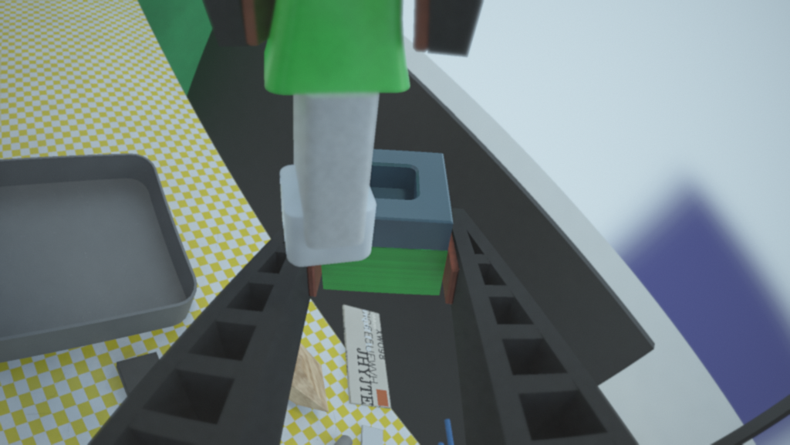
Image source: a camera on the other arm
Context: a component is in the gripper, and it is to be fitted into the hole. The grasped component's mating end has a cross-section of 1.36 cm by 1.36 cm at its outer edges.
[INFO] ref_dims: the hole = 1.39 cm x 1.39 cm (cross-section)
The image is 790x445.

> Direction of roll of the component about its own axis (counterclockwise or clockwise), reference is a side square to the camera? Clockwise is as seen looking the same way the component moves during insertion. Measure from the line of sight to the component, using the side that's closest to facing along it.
Counterclockwise
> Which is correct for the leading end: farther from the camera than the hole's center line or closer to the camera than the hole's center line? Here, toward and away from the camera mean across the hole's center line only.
Closer
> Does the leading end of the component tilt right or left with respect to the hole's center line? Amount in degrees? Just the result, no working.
4° left
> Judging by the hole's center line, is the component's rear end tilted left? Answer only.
No
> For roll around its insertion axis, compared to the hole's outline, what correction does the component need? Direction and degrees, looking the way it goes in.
Clockwise 17°
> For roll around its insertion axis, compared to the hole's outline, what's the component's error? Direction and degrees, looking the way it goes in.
Counterclockwise 17°
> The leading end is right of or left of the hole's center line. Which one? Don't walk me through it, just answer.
Left
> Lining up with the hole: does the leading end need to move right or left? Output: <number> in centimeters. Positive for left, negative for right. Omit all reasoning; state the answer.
-1.2
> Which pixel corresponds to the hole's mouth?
[387, 179]
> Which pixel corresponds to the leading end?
[324, 236]
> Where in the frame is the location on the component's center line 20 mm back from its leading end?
[327, 130]
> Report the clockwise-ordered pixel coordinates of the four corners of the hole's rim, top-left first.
[360, 162], [416, 165], [417, 198], [355, 195]
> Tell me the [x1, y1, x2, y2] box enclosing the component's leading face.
[283, 209, 370, 267]
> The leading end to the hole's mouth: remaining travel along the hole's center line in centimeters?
0.8 cm
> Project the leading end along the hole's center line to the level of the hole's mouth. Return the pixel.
[327, 269]
